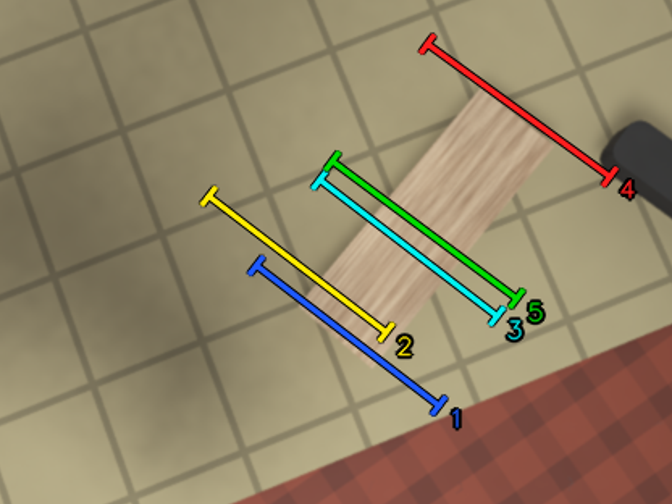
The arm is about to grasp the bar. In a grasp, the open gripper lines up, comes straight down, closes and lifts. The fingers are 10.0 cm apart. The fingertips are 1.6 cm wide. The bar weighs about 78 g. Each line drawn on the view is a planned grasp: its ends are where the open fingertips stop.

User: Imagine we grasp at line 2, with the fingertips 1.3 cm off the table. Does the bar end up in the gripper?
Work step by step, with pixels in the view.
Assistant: Open fingertips: (208, 196) and (386, 332)
Way in: a finger hits the bar at (403, 324).
Answer: No.
